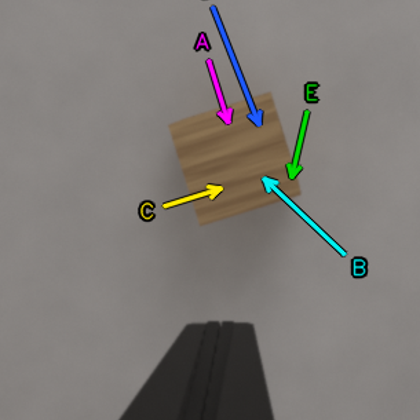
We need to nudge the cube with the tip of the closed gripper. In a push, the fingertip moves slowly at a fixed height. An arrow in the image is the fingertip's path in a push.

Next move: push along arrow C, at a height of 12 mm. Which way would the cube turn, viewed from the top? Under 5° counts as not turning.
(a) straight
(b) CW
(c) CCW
c

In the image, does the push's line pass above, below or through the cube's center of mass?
Below it

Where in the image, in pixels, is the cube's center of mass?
[237, 154]

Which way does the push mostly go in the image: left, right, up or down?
right

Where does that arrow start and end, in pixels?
From [164, 206] to [220, 188]
